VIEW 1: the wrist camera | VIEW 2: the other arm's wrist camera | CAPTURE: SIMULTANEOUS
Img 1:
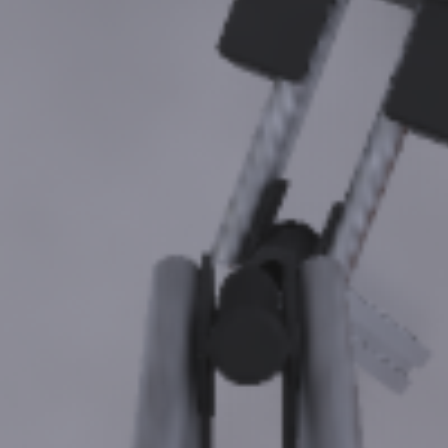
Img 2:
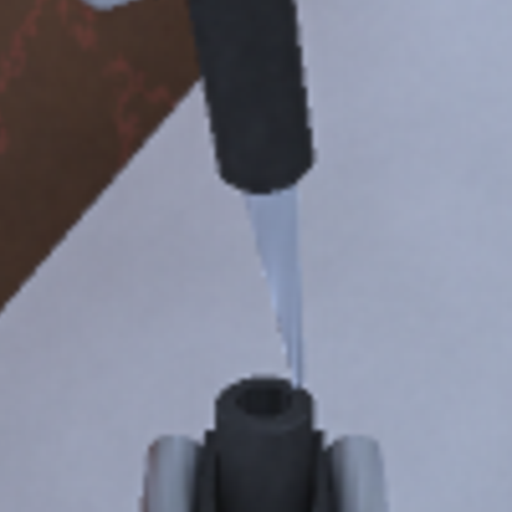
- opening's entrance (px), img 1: [271, 276]
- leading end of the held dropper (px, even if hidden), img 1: [248, 275]
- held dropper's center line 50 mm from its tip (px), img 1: [248, 321]
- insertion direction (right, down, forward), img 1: [0.14, -0.11, 0.98]
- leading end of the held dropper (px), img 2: [299, 383]
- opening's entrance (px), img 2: [264, 401]
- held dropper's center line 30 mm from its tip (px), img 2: [260, 122]
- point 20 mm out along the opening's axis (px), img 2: [264, 226]
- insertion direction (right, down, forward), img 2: [0.00, 0.83, 0.55]
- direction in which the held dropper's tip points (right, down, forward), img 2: [0.14, 0.76, 0.64]
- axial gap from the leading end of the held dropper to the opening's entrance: 1.6 mm
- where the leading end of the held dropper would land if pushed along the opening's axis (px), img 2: [299, 396]
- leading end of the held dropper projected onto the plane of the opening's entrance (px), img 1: [250, 274]
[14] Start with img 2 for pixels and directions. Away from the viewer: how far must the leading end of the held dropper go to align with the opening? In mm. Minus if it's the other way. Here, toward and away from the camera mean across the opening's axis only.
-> -1.1
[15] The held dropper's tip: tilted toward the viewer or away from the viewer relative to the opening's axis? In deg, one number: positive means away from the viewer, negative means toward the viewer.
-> 7
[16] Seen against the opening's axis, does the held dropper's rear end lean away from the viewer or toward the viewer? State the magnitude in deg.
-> toward, 7°
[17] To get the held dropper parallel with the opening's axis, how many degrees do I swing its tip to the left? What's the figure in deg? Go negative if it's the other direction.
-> 8
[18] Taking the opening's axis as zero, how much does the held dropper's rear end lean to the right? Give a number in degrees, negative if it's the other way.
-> -8
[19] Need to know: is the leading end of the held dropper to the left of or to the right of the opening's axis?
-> right
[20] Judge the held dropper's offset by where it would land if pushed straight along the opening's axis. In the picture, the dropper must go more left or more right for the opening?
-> More left
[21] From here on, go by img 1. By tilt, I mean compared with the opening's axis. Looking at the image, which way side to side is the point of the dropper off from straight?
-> Left
